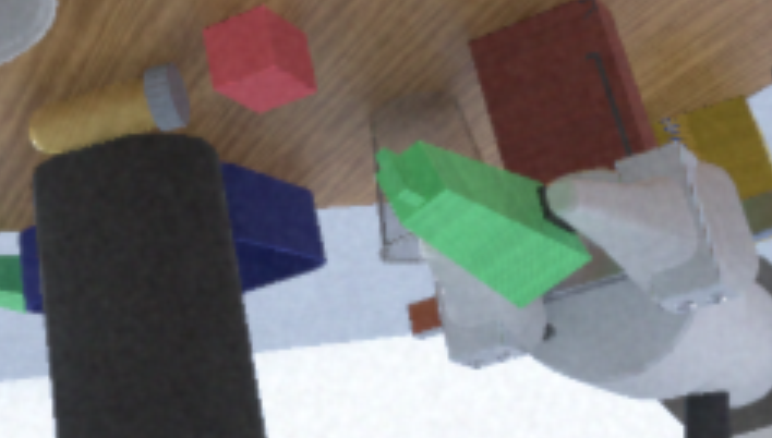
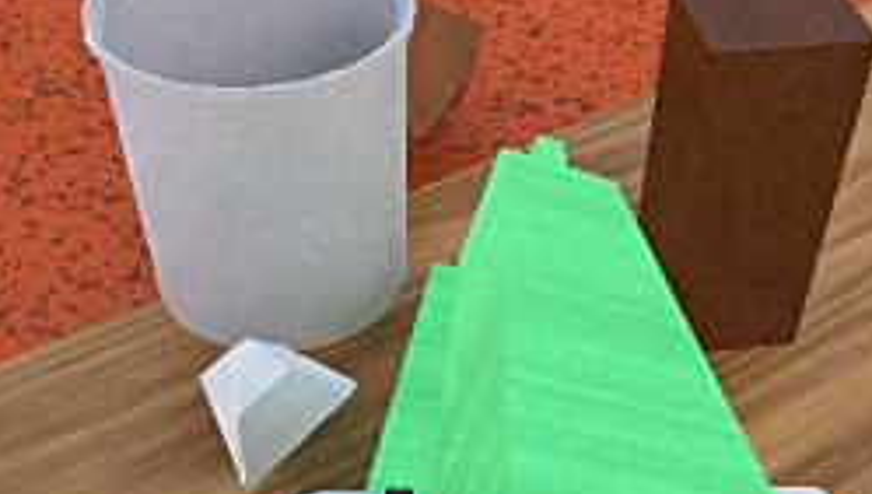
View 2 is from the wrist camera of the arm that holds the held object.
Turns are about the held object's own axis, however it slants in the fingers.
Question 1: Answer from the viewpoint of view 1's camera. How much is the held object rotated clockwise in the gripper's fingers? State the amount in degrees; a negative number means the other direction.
-18
